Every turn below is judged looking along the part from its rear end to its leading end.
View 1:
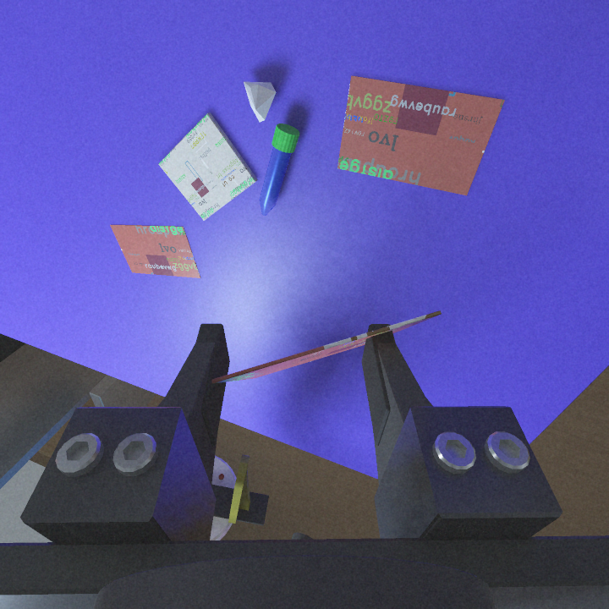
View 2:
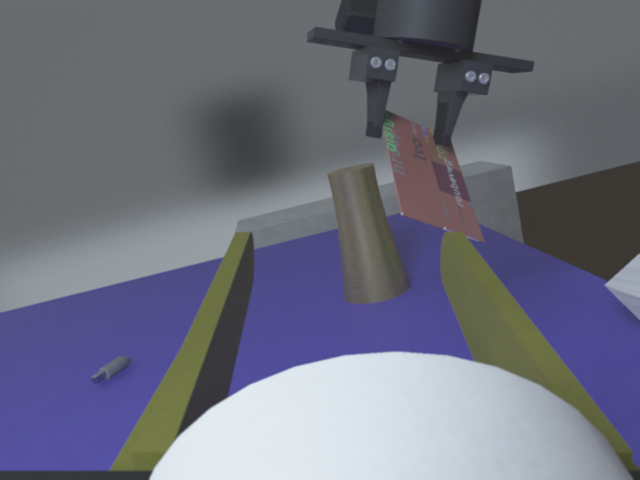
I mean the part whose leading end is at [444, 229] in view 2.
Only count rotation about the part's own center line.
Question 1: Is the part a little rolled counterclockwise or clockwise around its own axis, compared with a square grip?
Counterclockwise

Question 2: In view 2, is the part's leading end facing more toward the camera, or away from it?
Toward

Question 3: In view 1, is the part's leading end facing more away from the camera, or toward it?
Away

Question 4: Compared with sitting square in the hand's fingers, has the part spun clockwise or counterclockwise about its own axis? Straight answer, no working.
Counterclockwise
